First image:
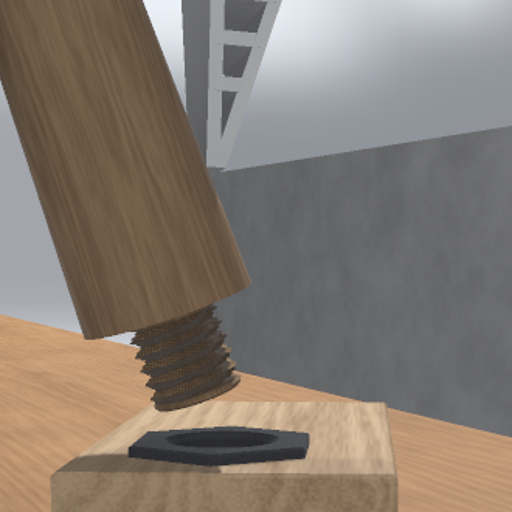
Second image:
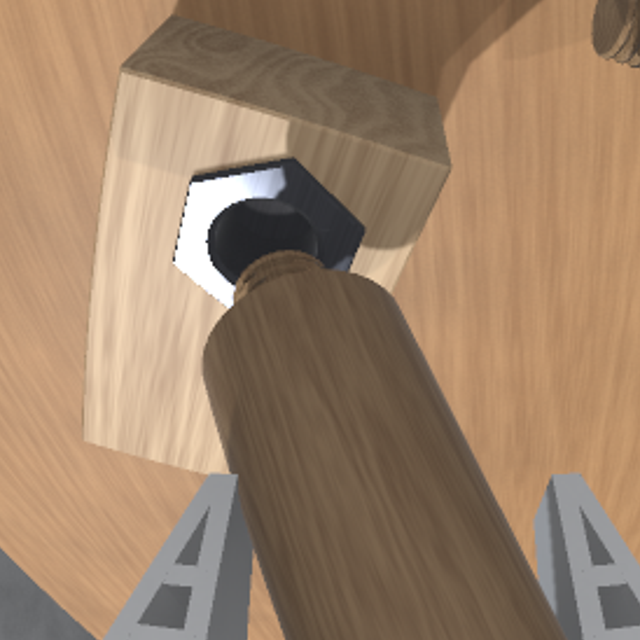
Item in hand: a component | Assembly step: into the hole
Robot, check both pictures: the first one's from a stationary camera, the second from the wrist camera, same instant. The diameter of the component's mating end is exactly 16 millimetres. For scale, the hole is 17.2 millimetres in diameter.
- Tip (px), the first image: (198, 395)
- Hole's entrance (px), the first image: (222, 439)
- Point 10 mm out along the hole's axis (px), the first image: (221, 380)
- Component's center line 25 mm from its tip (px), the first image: (148, 255)
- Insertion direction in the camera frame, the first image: [-0.01, 0.99, 0.13]
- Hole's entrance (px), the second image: (264, 249)
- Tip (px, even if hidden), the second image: (281, 290)
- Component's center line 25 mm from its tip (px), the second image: (325, 405)
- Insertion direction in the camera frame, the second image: [-0.03, -0.59, 0.81]
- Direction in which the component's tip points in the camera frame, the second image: [-0.35, -0.56, 0.75]
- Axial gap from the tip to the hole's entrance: 7.2 mm
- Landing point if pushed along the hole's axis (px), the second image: (286, 262)
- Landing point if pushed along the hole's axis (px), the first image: (199, 437)
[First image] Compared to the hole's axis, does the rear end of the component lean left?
Yes
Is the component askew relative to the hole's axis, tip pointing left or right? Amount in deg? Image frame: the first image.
18° right
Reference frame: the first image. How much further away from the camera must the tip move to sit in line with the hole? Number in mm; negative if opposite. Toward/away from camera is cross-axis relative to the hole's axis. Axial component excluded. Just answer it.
-1.9
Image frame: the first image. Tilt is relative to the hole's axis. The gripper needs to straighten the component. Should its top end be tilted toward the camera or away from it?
away
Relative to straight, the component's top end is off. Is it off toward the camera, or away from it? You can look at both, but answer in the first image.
toward
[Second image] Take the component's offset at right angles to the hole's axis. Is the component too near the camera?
No
